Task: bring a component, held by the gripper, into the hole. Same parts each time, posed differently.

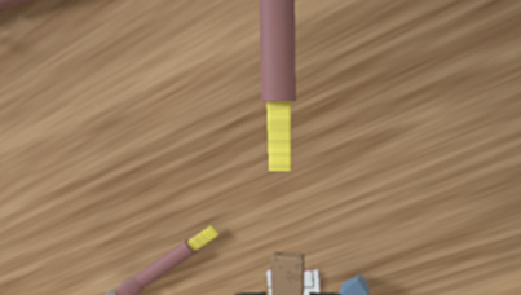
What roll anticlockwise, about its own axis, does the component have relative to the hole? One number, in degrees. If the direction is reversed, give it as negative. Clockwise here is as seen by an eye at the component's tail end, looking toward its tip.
0

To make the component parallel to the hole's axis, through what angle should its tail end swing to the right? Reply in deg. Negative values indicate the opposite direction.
1

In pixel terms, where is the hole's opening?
(287, 254)

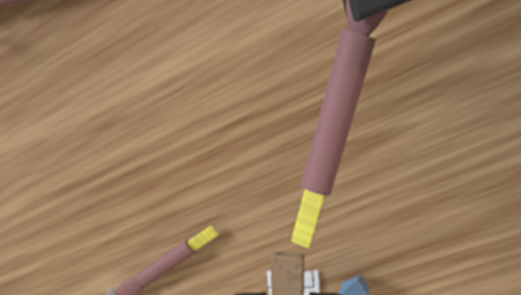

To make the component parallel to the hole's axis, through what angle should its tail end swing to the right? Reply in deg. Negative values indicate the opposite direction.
-14

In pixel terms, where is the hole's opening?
(287, 254)

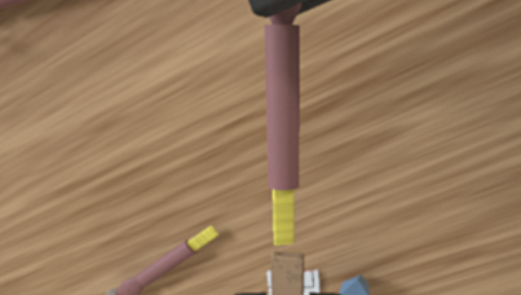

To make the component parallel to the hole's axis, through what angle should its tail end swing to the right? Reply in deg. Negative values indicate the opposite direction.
0

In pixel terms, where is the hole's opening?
(287, 254)

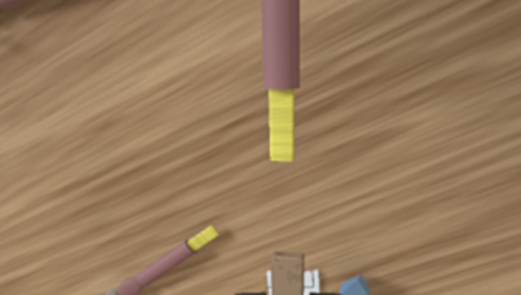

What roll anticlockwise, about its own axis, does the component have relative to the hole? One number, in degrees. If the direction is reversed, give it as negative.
0

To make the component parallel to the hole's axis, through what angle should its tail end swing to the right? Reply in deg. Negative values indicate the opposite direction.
0

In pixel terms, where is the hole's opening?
(287, 254)

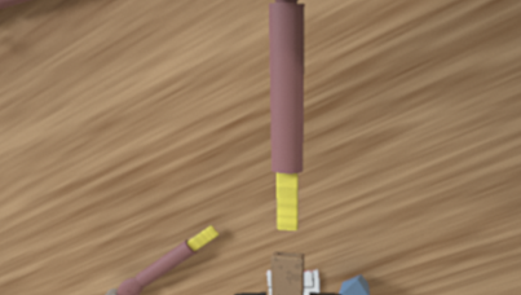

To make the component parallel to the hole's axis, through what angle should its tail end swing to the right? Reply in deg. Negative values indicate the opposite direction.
0

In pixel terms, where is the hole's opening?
(287, 254)

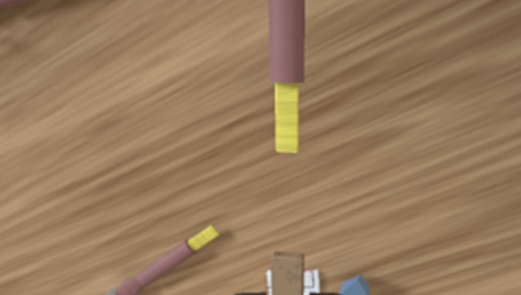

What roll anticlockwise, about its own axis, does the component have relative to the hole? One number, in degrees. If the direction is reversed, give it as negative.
0

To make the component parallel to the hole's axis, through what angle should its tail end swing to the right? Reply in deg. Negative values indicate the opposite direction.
0

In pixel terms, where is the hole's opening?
(287, 254)

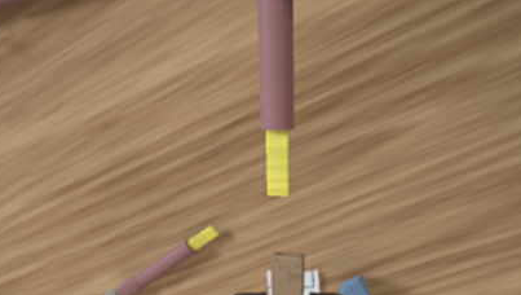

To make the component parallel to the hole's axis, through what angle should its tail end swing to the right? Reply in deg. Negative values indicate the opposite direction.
0

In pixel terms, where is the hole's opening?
(287, 254)

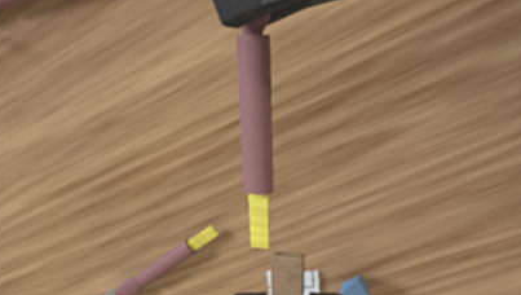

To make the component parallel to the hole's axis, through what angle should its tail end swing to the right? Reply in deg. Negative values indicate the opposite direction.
0

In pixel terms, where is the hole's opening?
(287, 254)
